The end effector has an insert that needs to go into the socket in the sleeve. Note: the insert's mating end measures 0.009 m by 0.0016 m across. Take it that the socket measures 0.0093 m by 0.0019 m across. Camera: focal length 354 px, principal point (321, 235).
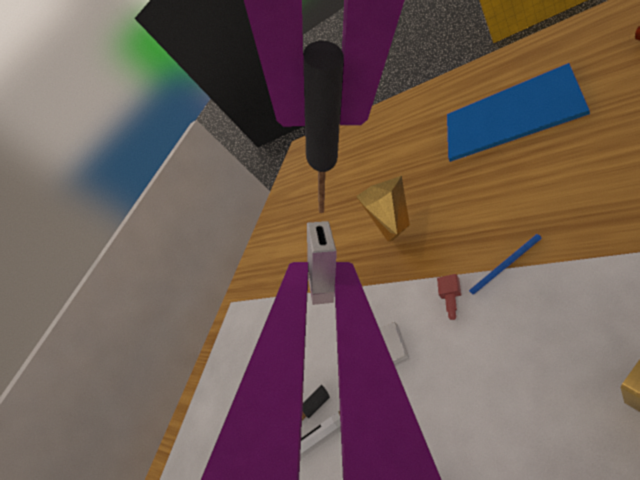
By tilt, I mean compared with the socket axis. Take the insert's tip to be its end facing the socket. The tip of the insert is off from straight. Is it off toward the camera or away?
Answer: away

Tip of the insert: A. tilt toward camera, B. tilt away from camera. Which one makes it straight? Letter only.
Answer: A

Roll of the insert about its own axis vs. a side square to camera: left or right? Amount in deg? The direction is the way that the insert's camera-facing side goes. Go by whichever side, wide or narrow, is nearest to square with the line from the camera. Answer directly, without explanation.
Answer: Right, 3°

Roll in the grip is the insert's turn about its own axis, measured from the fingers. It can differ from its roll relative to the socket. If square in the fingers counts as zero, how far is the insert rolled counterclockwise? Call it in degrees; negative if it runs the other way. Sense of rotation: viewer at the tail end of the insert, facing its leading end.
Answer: 0

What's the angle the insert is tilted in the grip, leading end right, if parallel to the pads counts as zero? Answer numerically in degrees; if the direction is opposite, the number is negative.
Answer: 0

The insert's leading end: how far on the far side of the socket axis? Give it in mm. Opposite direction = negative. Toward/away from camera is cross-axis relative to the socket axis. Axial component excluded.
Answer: 2

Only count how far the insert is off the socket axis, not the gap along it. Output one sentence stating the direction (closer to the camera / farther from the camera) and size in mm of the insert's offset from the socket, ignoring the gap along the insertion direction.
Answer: The insert is 2 mm farther from the camera.

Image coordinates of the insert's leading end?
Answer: (321, 202)

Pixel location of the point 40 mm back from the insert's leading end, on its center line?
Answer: (323, 63)

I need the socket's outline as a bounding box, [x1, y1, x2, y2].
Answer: [316, 226, 326, 245]

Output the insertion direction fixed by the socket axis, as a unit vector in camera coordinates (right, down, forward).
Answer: [-0.02, 0.78, 0.63]

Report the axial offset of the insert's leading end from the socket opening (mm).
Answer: 11 mm

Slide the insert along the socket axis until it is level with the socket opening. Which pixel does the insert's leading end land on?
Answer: (320, 231)

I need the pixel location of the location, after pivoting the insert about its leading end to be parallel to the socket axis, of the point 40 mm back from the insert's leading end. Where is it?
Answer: (323, 52)

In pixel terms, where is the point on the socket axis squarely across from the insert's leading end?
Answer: (321, 206)
